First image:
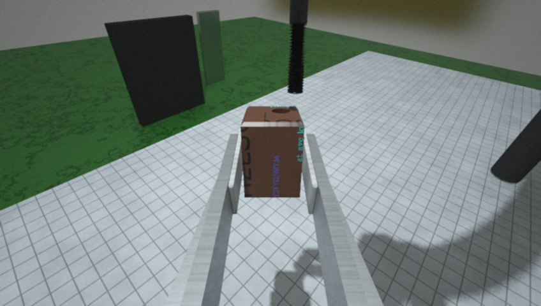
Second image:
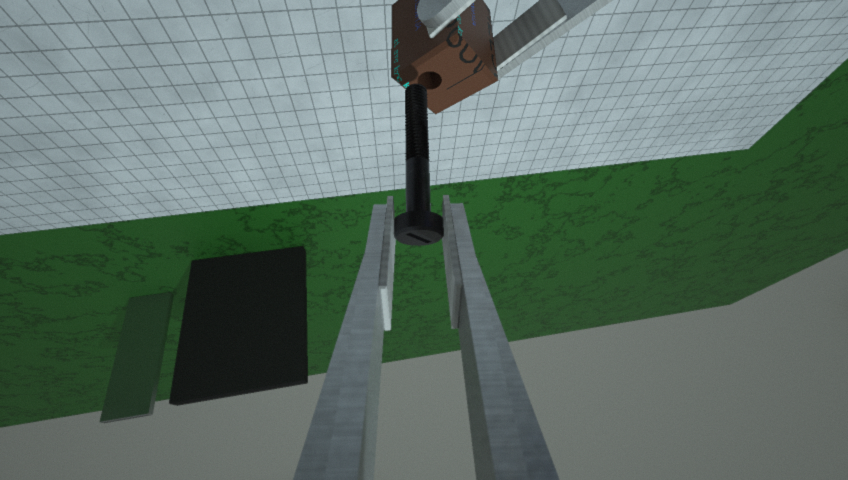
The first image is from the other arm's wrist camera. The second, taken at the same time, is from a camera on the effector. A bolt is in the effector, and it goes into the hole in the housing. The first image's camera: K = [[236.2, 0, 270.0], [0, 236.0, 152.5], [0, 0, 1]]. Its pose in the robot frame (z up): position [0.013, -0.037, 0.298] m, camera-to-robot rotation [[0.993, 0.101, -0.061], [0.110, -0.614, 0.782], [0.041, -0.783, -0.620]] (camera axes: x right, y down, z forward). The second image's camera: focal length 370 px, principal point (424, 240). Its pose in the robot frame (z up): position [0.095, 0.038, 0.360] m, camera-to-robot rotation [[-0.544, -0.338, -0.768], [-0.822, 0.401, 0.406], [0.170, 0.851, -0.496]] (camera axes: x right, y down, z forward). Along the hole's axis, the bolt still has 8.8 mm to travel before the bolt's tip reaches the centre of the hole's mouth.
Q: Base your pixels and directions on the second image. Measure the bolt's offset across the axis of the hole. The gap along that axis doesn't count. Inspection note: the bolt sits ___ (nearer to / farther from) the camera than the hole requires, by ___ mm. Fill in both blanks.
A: Nearer to, 5 mm
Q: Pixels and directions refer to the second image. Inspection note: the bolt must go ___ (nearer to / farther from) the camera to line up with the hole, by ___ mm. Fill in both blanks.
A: Farther from, 5 mm
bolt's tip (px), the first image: (295, 92)
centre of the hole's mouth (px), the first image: (280, 110)
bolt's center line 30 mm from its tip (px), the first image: (298, 21)
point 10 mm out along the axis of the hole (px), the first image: (281, 90)
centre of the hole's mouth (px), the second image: (429, 80)
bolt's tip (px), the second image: (416, 91)
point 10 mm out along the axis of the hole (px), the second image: (430, 102)
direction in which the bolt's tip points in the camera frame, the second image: [-0.02, -0.94, 0.35]
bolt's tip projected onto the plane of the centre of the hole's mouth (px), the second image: (415, 71)
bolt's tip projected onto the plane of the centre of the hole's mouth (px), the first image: (294, 110)
